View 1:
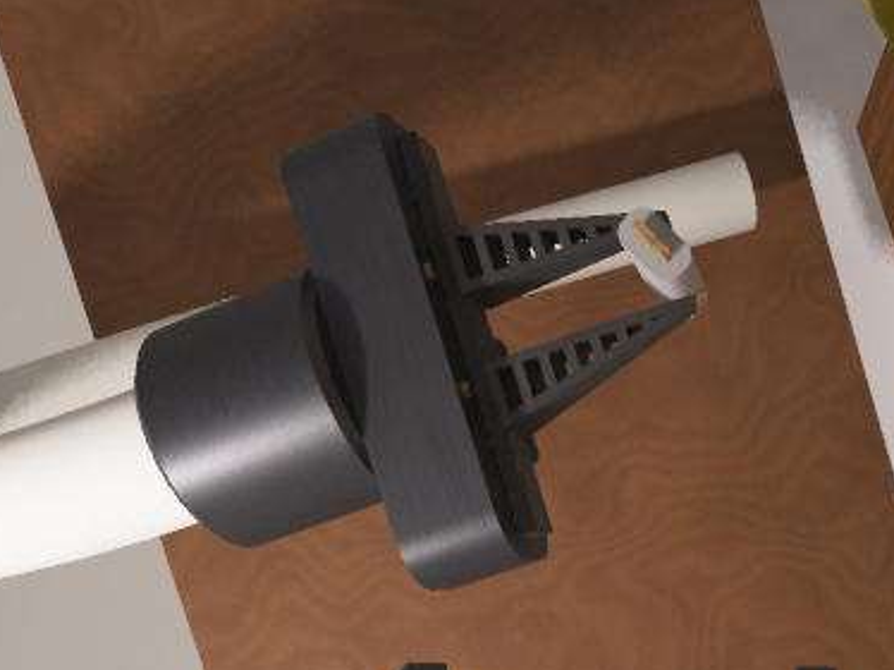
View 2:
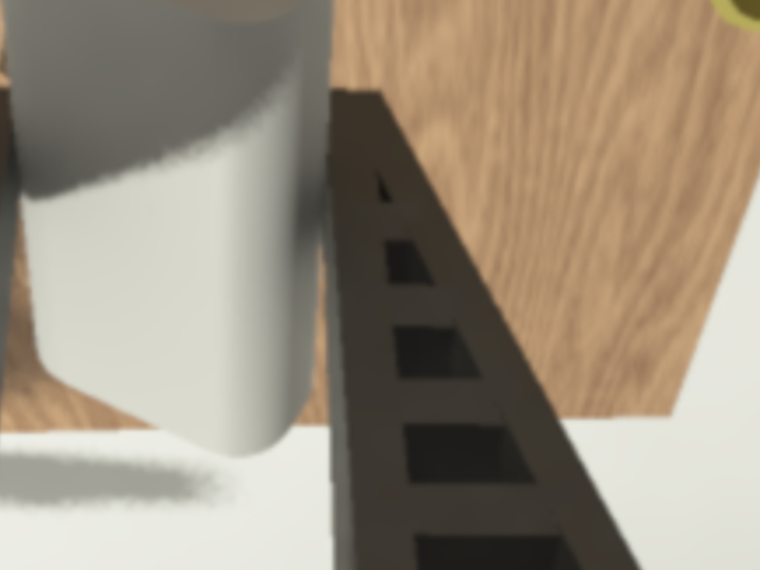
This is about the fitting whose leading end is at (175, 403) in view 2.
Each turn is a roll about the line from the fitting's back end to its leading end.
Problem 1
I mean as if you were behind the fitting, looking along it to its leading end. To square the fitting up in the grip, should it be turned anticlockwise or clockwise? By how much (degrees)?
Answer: anticlockwise, 29°

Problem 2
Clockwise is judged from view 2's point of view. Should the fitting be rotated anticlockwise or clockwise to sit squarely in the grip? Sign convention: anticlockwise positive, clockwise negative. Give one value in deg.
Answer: 29

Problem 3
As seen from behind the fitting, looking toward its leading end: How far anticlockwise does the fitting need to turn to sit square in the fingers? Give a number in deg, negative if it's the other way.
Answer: 29
